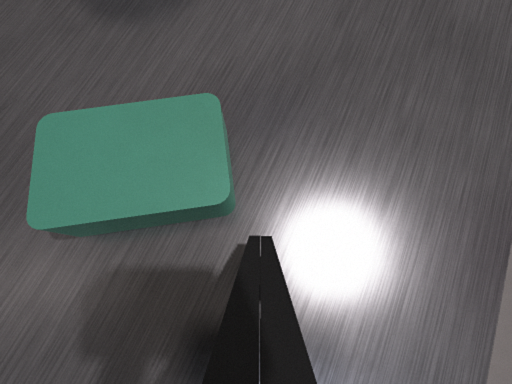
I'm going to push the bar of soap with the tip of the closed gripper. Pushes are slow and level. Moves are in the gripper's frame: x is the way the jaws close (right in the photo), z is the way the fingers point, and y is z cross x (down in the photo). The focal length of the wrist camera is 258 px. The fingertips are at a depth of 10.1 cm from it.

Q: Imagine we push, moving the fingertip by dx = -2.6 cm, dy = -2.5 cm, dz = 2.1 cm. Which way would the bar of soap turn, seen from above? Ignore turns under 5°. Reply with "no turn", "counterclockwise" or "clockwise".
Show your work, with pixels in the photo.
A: The push goes from (260, 251) to (199, 173).
In the photo, it goes mostly up.
The center of mass is at (141, 166).
The push's line passes right of the center of mass.
Pushing up, right of the center of mass, turns it counterclockwise.
Answer: counterclockwise
